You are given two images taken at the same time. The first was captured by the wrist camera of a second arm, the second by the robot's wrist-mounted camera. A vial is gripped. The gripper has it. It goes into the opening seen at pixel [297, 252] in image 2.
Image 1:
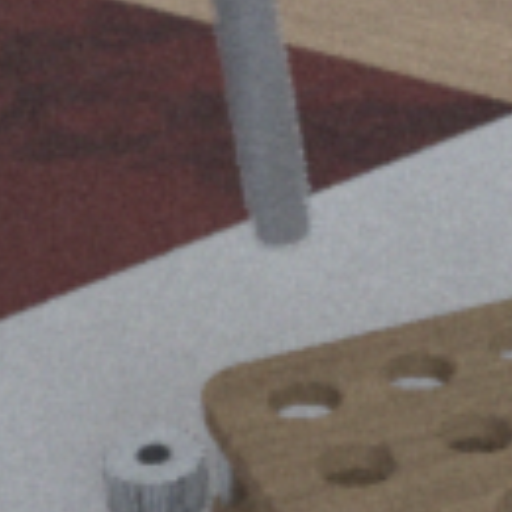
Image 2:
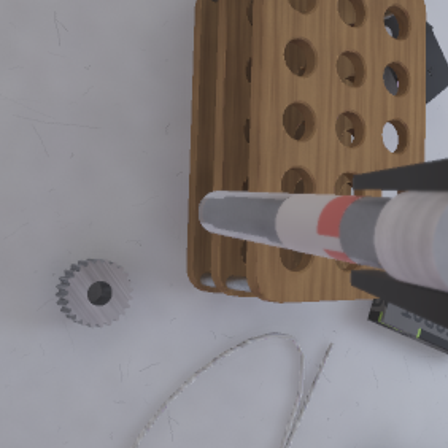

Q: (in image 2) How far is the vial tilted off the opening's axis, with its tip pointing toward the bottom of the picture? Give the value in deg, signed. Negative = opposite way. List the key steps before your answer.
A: Tip at (217, 212)
50 mm back along its center line: (296, 221)
If it were straight, that would be at (319, 204)
The difference has a component of 17.3 px toward the bottom of the picture
At about 4.5 px/mm, that's 17.3 / 4.5 = 3.8 mm
Its rear end leans asin(3.8 / 50) = 4° that way, so its tip points toward the top of the picture
Final answer: -4

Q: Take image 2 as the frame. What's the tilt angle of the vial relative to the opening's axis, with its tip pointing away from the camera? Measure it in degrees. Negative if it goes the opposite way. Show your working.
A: Tip at (217, 212)
50 mm back along its center line: (296, 221)
If it were straight, that would be at (319, 204)
The difference has a component of 21.5 px nearer to the camera
At about 3.7 px/mm, that's 21.5 / 3.7 = 5.8 mm
Its rear end leans asin(5.8 / 50) = 7° that way, so its tip points further from the camera
Final answer: 7

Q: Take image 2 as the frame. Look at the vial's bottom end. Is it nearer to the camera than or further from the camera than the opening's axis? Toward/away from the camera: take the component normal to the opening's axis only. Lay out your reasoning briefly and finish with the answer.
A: Image 2: tip at (217, 212), opening at (297, 252)
Image 1: tip at (284, 240), opening at (303, 395)
Let g be the gap along the axis, d the offset away from image 2's camera, and s the offset downward in image 2
s ≈ -12.7 mm
In image 2 it looks -23.3 mm out along the axis: 0.56 g + 0.83 d + 0.04 s = -23.3
In image 1 it looks 30.5 mm out along the axis: 0.84 g - 0.49 d - 0.21 s = 30.5
Solving: g = 12.3 mm, d = -35.7 mm
Final answer: nearer

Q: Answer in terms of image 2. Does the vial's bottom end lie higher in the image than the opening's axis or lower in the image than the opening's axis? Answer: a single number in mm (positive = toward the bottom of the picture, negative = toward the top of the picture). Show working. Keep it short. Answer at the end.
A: Tip at (217, 212), opening at (297, 252)
Gap along the axis ≈ 12.2 mm
Pushed straight in, it lands at (199, 213)
Its miss has a component of 39.7 px toward the top of the picture
Scale that way ≈ 3.13 px/mm
Offset = 39.7 / 3.13 = 12.7 mm
Final answer: -12.7

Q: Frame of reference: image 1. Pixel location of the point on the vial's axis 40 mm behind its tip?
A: (250, 41)

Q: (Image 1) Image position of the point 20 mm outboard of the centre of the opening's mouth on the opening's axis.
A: (299, 297)

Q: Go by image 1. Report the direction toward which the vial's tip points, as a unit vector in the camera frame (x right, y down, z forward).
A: [0.18, 0.89, 0.42]

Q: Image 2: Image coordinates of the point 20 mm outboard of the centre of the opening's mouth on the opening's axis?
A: (333, 253)

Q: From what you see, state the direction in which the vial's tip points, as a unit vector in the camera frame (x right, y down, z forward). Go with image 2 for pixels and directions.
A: [-0.48, -0.03, 0.87]

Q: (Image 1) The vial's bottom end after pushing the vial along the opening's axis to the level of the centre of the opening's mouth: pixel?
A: (287, 294)

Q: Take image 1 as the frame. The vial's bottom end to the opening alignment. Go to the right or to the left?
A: right
